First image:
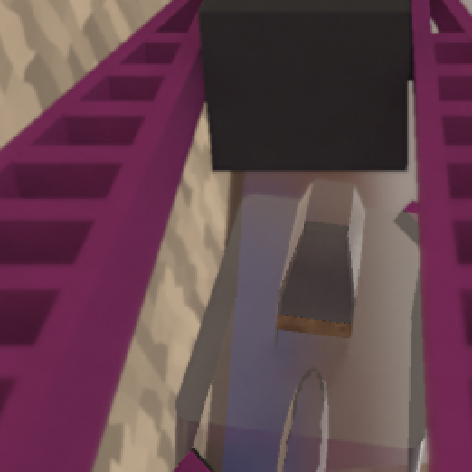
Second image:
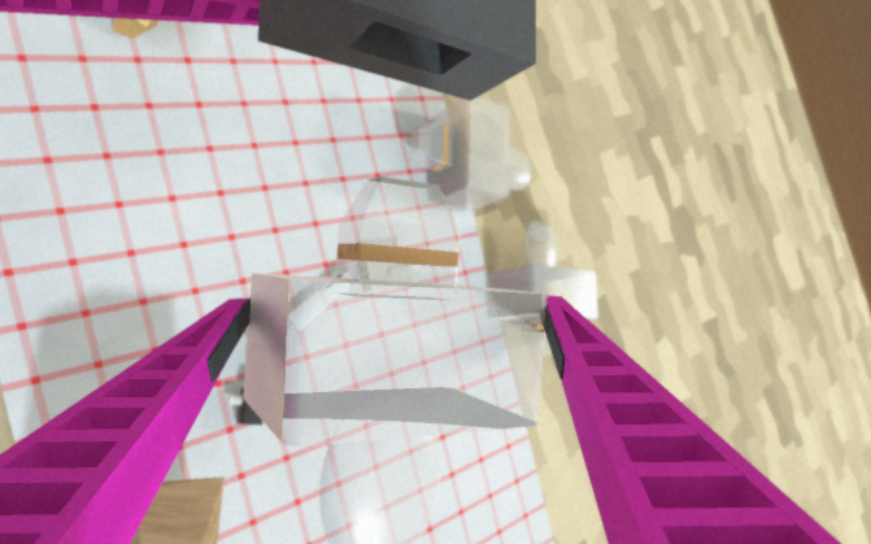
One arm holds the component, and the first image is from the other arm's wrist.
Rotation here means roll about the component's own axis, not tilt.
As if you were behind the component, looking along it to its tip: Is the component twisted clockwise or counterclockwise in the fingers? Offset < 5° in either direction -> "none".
clockwise
